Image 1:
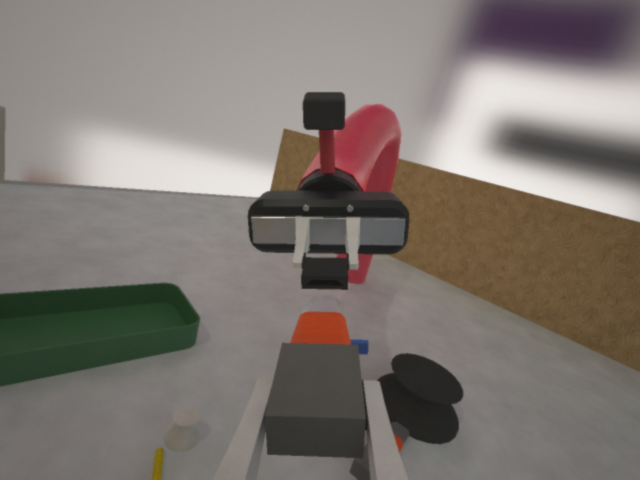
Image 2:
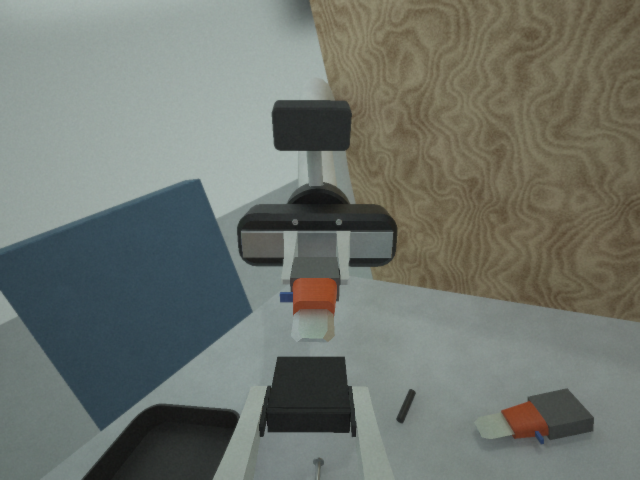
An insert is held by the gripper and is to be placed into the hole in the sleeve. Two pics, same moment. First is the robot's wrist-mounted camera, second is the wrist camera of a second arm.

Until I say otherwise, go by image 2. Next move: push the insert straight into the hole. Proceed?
Yes. It's lined up and straight, so slide it straight in.
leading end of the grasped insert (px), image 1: (323,297)
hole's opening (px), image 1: (324,282)
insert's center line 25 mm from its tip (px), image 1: (321,325)
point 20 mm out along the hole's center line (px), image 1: (323,301)
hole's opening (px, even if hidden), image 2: (311,365)
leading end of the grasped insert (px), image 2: (312,340)
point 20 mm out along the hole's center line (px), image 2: (312,334)
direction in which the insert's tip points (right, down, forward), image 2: [0.00, 0.31, -0.95]
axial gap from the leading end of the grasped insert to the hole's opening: 16 mm
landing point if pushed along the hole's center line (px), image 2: (311,365)
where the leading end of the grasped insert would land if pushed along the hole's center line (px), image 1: (324,282)
